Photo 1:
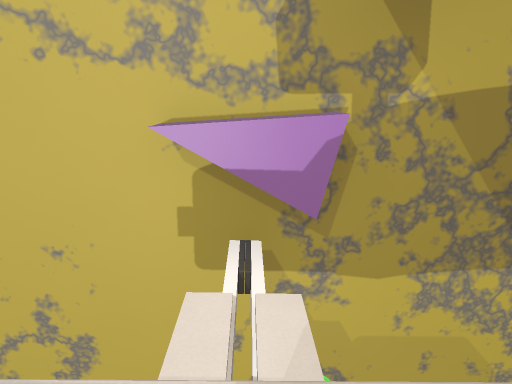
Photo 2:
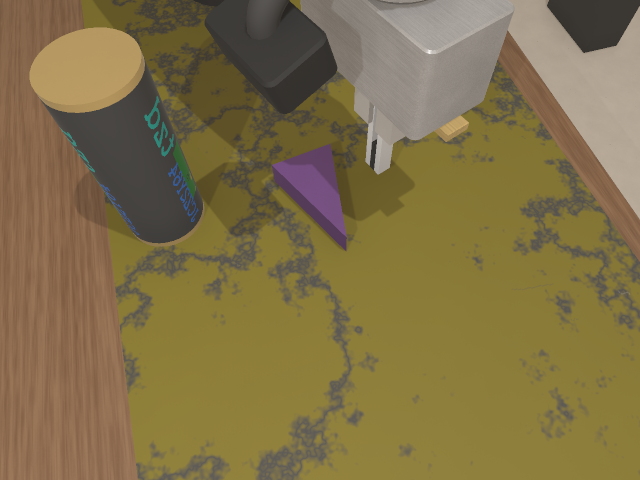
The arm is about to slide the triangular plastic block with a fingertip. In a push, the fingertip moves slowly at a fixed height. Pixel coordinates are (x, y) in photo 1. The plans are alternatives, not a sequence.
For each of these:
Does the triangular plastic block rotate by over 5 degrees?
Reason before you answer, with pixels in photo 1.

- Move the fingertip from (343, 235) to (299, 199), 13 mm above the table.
Center of mass: (271, 151)
Looking along the push, its line passes 8 mm left of the center of mass.
Pushing on the left turns it clockwise.
Answer: Yes

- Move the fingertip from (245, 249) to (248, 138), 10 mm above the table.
Center of mass: (271, 151)
Looking along the push, its line passes 10 mm left of the center of mass.
Pushing on the left turns it clockwise.
Answer: Yes
